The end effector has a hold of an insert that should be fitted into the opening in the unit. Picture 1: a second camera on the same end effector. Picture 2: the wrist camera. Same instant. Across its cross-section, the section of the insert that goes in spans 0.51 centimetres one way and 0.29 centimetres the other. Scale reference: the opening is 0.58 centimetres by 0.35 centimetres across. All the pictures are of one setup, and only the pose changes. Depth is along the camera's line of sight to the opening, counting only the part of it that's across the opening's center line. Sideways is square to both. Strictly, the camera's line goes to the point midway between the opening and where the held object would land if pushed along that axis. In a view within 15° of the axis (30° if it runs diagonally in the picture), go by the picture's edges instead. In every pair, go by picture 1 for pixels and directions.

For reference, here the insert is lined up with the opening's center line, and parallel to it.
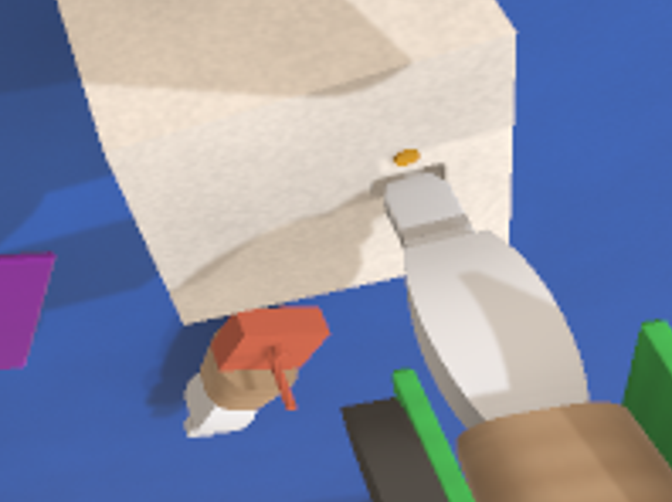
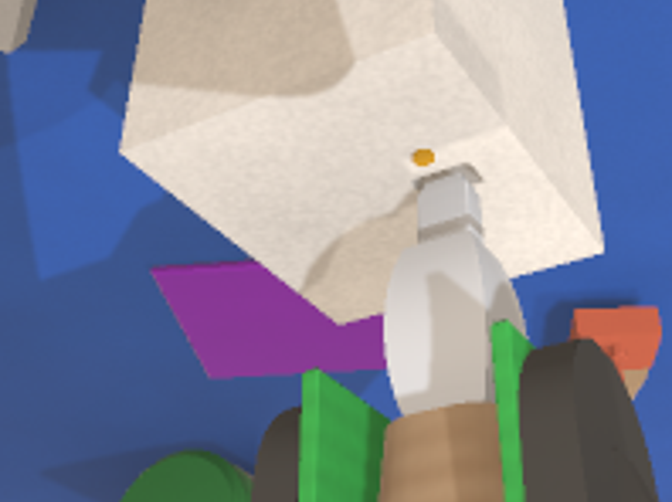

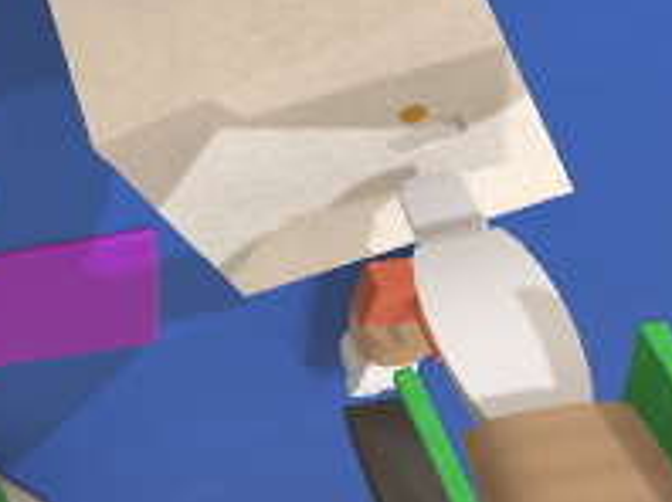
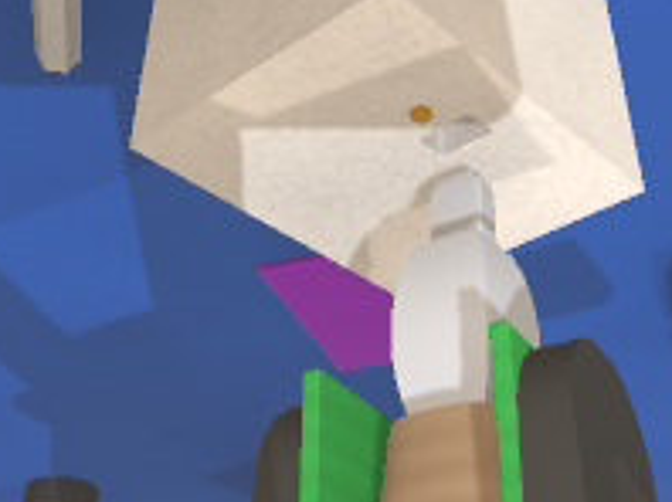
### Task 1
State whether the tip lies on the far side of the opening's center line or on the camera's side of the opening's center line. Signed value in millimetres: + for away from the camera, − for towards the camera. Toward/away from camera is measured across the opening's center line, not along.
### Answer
3.0
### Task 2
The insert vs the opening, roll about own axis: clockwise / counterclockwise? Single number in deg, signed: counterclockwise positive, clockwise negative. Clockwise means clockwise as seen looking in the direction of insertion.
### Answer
-6
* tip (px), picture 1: (425, 180)
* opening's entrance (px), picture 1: (426, 137)
